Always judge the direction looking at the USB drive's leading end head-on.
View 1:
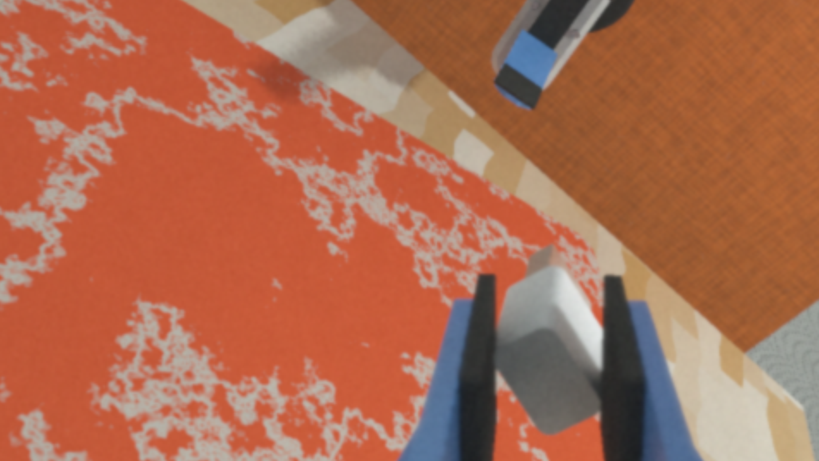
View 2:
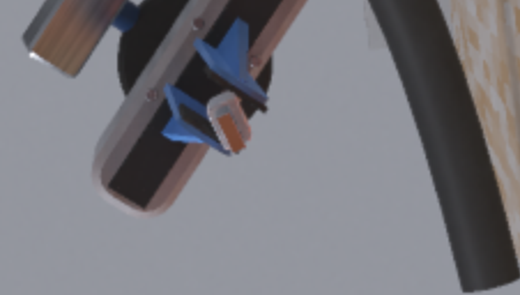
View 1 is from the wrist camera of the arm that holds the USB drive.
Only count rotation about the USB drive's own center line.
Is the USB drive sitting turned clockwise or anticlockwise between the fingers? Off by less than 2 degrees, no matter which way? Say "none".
clockwise
